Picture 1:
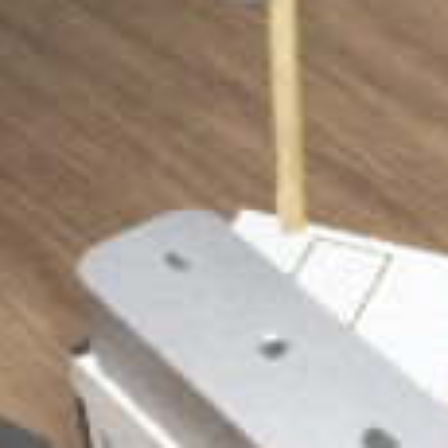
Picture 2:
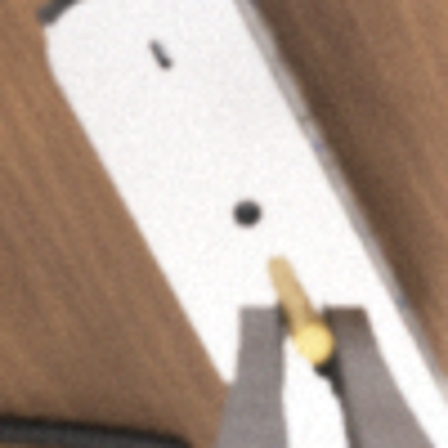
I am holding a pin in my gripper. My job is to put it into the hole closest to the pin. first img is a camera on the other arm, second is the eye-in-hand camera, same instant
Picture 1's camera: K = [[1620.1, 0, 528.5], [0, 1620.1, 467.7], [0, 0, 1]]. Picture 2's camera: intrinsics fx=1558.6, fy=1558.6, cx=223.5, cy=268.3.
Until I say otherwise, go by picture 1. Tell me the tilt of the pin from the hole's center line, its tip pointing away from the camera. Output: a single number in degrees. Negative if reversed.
-8
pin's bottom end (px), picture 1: (292, 230)
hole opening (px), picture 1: (273, 346)
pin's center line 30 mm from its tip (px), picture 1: (284, 58)
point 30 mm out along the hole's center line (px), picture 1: (264, 210)
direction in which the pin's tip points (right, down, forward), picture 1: [-0.05, 0.77, 0.63]
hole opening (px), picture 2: (247, 213)
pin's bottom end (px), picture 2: (278, 266)
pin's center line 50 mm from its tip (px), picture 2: (304, 325)
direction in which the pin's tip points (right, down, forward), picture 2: [-0.02, -0.14, 0.99]
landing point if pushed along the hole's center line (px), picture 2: (272, 223)
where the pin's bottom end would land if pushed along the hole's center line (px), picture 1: (298, 349)

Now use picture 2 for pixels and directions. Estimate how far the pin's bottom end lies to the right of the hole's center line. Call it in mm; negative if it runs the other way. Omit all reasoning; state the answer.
4.2

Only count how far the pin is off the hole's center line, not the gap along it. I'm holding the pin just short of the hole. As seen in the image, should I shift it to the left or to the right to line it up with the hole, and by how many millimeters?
To the left, 4.2 mm
